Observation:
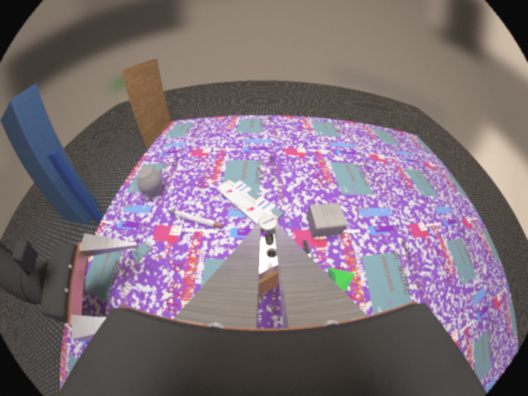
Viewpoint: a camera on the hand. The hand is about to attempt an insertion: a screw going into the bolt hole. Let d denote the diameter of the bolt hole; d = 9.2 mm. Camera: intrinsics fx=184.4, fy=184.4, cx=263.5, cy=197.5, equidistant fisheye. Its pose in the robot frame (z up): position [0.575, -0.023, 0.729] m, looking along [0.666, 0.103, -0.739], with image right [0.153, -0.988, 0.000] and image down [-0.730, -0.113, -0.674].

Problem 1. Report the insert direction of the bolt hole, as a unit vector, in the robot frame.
[0.00, 0.00, -1.00]
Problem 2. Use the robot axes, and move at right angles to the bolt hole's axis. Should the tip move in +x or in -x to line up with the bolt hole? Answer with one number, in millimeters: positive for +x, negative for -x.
3.7
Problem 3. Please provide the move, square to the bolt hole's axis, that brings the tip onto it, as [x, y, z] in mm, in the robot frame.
[3.7, -2.5, 0.0]
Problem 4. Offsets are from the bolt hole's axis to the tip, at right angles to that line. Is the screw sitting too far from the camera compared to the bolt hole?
No
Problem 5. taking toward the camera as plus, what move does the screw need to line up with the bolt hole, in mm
-3.5 mm
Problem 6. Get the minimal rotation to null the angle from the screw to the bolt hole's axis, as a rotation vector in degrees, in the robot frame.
[3, 1, 0]
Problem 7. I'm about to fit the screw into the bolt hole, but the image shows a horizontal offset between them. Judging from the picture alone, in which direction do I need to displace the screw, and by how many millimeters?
Right, 2.8 mm.
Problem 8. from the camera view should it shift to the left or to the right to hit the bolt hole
to the right
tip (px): (269, 242)
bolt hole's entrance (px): (271, 252)
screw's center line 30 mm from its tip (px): (268, 223)
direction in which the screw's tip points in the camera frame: [0.06, 0.67, 0.74]
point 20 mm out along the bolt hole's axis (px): (272, 244)
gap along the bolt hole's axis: 30.2 mm
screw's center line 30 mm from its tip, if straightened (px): (270, 223)
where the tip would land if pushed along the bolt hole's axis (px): (268, 255)
